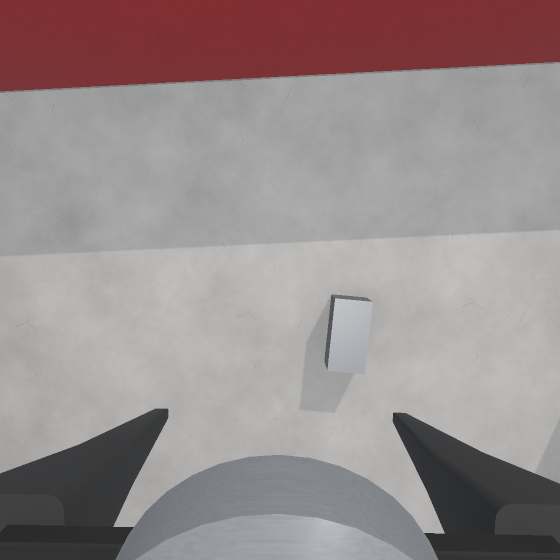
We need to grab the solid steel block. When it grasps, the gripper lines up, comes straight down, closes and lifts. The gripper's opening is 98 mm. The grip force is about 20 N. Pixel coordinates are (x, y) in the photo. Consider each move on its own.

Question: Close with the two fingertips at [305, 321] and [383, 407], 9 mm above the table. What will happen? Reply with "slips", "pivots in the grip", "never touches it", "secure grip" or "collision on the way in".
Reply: slips

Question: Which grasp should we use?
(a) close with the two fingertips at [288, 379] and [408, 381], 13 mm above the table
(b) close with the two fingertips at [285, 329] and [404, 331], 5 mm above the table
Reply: (b)

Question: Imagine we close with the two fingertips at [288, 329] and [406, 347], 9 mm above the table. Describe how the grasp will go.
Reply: It's held firmly, and lifts cleanly.

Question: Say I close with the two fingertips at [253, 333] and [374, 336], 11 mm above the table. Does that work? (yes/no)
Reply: yes

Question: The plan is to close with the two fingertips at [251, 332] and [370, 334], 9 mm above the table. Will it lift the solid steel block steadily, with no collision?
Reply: Yes

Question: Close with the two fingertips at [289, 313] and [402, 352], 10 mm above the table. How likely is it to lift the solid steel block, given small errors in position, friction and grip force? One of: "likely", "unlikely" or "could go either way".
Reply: likely

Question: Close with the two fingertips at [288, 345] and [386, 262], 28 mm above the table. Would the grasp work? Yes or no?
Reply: No

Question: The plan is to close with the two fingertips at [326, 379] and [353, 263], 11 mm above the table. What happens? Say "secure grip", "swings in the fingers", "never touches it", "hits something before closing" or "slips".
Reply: secure grip
